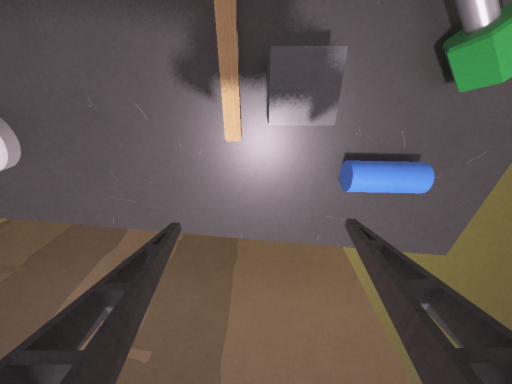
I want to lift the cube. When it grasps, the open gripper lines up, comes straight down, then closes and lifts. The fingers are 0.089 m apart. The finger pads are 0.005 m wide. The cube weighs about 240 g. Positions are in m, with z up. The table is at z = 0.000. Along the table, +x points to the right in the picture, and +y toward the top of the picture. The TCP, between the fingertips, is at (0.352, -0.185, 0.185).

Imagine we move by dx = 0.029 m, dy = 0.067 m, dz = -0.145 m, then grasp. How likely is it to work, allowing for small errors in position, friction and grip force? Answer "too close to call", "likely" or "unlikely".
too close to call
